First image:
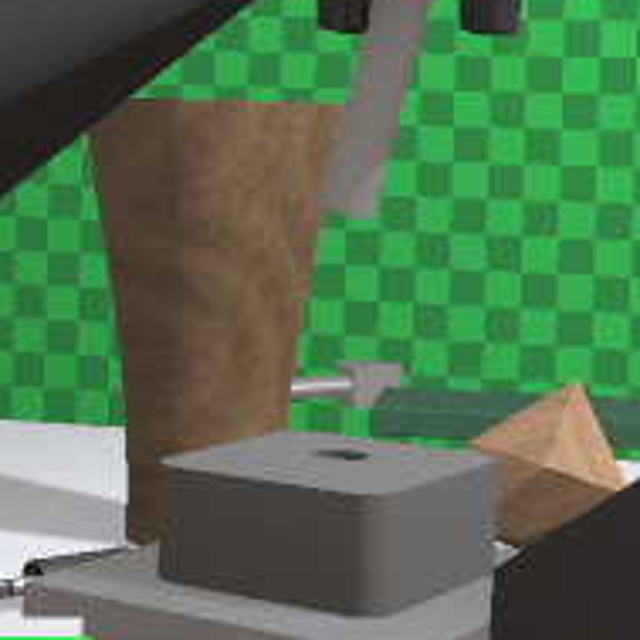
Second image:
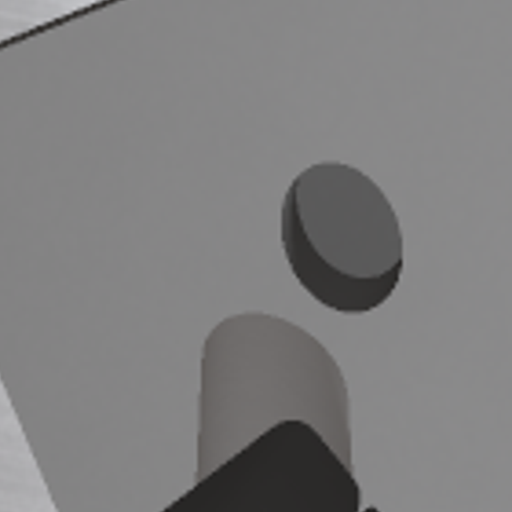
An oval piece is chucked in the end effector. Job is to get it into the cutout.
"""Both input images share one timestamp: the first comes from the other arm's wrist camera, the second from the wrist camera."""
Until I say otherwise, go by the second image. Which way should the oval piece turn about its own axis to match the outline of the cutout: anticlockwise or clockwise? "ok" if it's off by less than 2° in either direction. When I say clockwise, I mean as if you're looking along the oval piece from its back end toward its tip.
clockwise
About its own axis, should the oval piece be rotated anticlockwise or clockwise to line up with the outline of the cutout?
clockwise
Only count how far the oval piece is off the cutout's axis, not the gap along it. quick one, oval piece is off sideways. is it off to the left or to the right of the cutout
to the left
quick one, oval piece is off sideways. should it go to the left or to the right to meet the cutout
to the right
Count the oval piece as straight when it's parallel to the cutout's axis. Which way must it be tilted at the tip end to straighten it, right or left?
right
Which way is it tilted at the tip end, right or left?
left
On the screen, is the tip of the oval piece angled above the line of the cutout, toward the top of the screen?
Yes
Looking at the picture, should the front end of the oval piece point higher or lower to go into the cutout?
lower
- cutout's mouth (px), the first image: (340, 454)
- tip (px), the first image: (344, 212)
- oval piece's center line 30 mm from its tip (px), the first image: (388, 49)
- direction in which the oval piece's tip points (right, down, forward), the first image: [-0.25, 0.95, 0.16]
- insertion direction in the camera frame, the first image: [-0.02, 1.00, 0.01]
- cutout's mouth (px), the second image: (341, 238)
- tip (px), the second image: (275, 380)
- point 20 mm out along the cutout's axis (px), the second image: (319, 293)
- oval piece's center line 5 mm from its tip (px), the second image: (275, 423)
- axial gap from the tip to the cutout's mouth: 43.3 mm
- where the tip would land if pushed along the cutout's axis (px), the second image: (332, 242)
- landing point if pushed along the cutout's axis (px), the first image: (338, 455)
